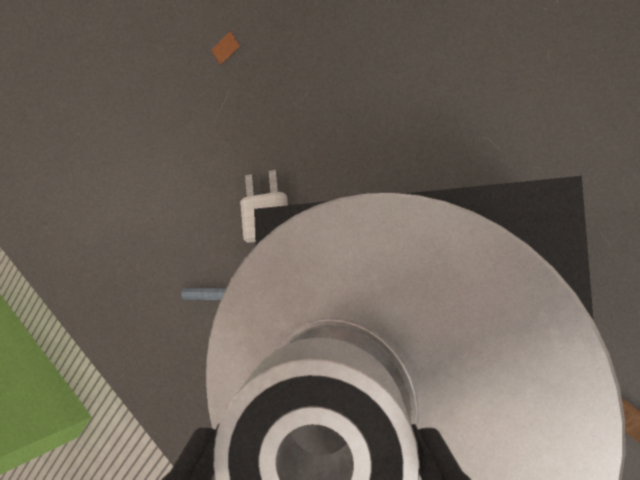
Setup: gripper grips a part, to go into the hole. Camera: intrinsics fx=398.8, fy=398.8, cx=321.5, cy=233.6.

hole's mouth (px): [334, 401]
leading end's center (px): [320, 422]
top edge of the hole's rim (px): [334, 327]
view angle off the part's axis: 25 degrees
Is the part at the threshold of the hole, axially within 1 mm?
no
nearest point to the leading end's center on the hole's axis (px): [312, 425]
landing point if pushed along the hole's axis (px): [341, 399]
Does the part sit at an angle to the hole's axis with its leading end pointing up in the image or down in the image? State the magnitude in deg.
1 degree up
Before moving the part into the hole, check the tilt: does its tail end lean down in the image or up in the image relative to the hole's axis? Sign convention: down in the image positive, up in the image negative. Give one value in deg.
+1
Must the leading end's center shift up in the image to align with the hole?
no
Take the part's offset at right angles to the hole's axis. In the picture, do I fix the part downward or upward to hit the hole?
Fix it downward in the picture.
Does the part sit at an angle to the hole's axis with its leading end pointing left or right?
left
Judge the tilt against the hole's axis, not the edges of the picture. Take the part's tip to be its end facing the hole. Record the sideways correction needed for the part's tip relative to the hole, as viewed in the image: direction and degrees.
Right, 18°
